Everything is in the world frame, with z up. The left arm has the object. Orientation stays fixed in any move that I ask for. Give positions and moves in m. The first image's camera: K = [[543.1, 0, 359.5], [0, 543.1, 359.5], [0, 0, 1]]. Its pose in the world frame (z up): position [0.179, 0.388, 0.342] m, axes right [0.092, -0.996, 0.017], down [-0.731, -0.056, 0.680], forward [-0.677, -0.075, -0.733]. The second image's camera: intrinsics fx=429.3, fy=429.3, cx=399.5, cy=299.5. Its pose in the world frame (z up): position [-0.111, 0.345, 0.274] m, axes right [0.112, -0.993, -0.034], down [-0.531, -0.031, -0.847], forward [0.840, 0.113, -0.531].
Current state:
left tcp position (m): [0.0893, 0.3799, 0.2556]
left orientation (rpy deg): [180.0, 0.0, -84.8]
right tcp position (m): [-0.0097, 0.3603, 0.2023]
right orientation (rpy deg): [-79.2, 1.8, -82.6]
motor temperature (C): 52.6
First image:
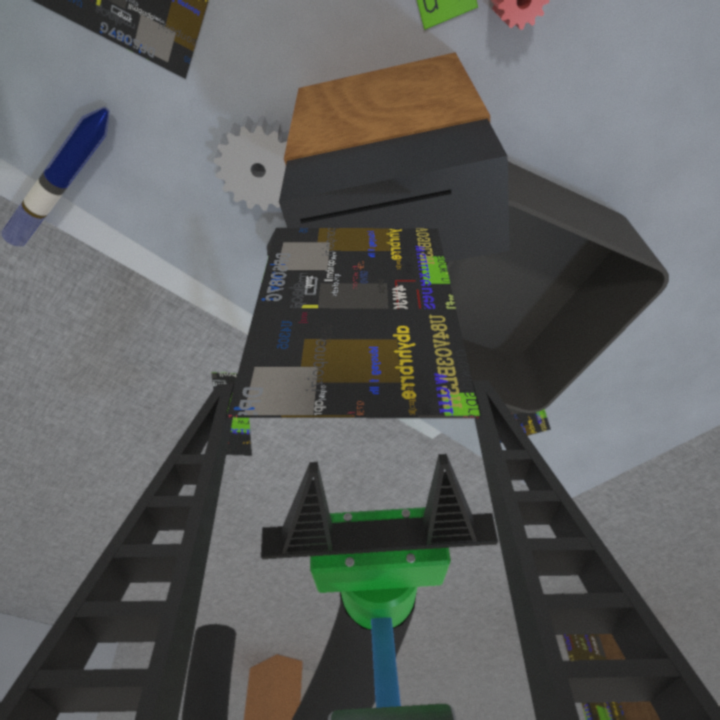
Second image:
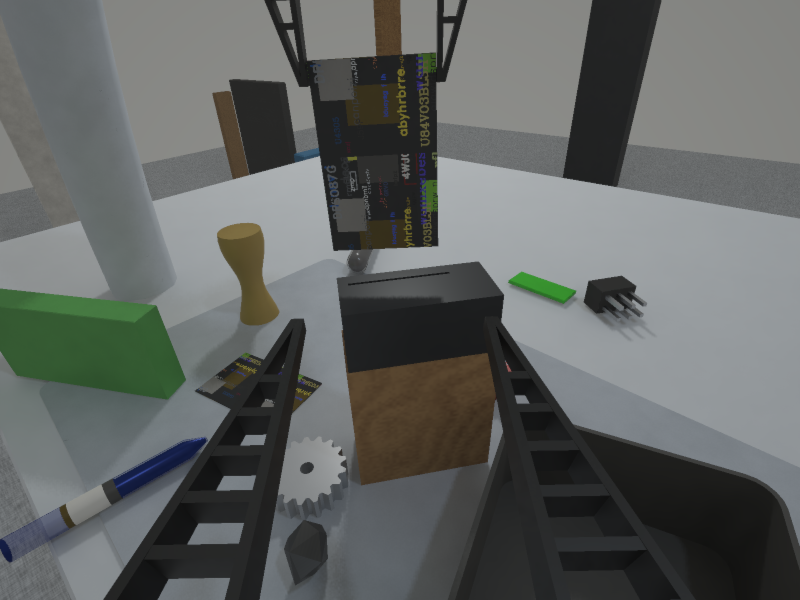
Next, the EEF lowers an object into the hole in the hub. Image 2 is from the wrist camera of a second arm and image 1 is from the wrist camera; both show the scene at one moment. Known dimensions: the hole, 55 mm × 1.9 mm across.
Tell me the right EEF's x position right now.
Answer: -0.0097 m

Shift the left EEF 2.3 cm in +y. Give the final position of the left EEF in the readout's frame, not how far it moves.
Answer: [0.0893, 0.4029, 0.2556]

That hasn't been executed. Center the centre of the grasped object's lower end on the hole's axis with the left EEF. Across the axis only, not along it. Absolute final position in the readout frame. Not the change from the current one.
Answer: [0.0891, 0.3733, 0.2556]
